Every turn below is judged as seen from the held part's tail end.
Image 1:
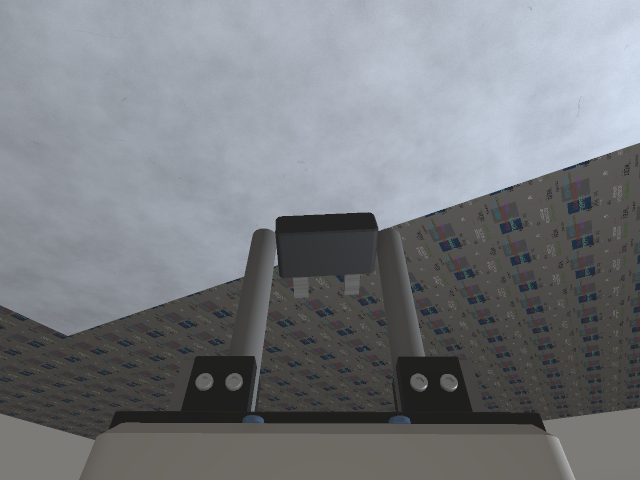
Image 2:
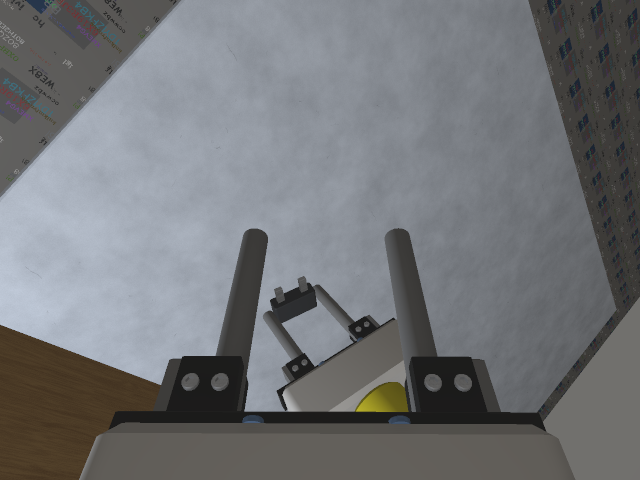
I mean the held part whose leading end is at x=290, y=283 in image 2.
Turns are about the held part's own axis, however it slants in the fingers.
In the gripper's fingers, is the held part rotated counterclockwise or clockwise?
counterclockwise
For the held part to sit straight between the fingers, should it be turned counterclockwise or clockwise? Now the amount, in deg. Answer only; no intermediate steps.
5° clockwise
